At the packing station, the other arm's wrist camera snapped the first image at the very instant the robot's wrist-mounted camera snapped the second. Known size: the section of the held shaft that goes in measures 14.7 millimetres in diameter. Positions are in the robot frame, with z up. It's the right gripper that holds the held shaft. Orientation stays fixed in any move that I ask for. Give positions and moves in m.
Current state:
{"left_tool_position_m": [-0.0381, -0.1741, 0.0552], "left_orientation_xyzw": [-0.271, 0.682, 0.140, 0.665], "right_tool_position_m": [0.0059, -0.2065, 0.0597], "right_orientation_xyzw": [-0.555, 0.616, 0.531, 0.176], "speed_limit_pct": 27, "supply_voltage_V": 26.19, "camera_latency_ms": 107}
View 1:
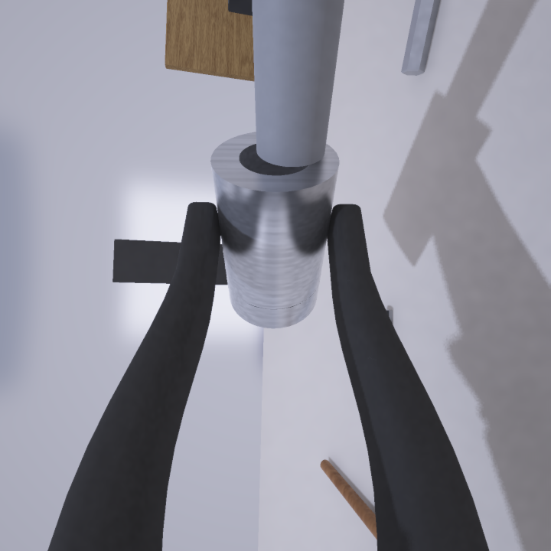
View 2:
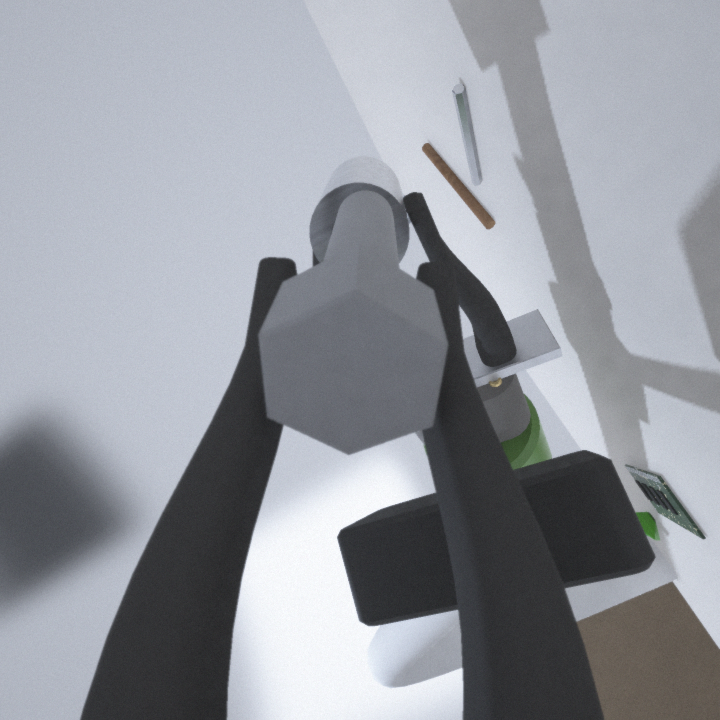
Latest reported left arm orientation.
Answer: [-0.271, 0.682, 0.140, 0.665]
